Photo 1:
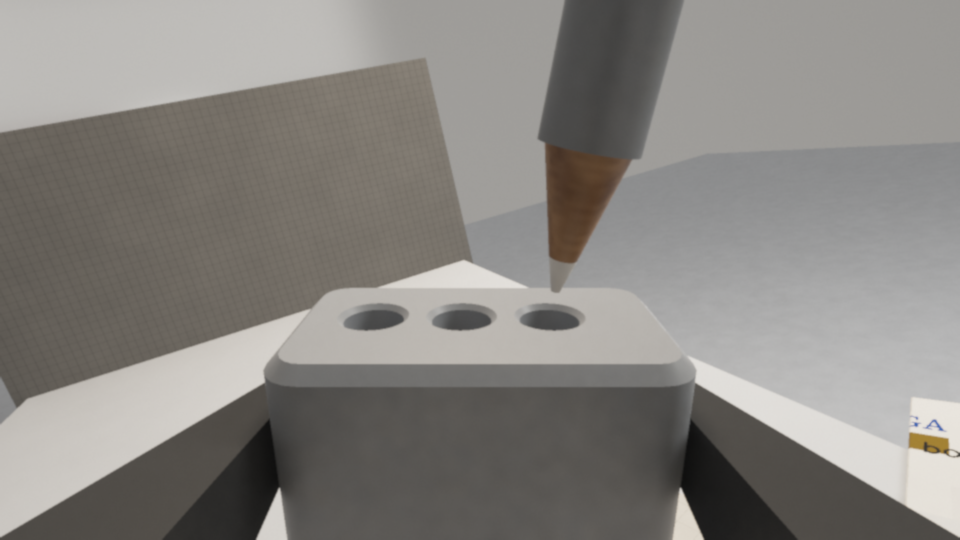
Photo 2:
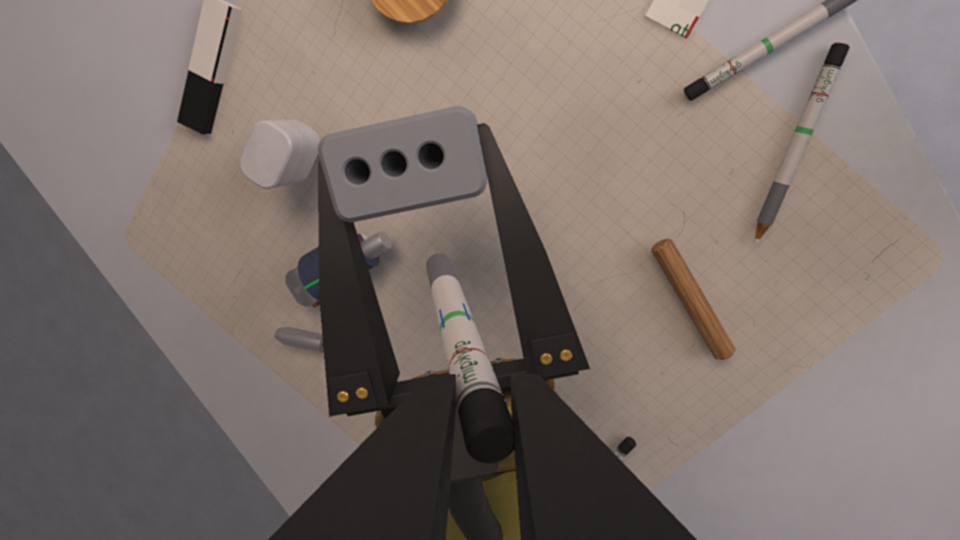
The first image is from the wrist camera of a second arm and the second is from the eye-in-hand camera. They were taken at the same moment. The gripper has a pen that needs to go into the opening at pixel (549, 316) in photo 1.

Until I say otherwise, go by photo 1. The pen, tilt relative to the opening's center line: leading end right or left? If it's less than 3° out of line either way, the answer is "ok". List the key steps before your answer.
Leading end at (555, 291)
20 mm back along its center line: (611, 49)
If it were straight, that would be at (566, 46)
The difference has a component of 44.9 px right
At about 13.42 px/mm, that's 44.9 / 13.42 = 3.3 mm
Its rear end leans asin(3.3 / 20) = 9° that way, so its leading end points left
So: left
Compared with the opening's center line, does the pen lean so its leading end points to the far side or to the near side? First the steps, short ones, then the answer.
If it were straight, the pen would be seen about 70° from end-on
It's seen about 69° from end-on
Its rear end leans 70 - 69 = 1° to the near side, so its leading end points to the far side
So: far side
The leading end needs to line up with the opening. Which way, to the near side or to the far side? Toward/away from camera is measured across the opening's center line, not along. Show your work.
Leading end at (555, 291), opening at (549, 316)
Gap along the axis ≈ 16.0 mm
Pushed straight in, it lands at (548, 445)
Its miss has a component of 122.0 px to the near side
Scale that way ≈ 3.72 px/mm
Offset = 122.0 / 3.72 = 32.8 mm
So: far side
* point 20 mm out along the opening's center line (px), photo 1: (555, 188)
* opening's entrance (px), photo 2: (430, 156)
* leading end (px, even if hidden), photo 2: (435, 255)
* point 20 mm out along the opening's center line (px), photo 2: (424, 160)
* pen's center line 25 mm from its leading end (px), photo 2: (442, 277)
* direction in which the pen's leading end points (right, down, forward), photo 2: [-0.16, -0.29, 0.94]
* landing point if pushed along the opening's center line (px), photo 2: (439, 244)
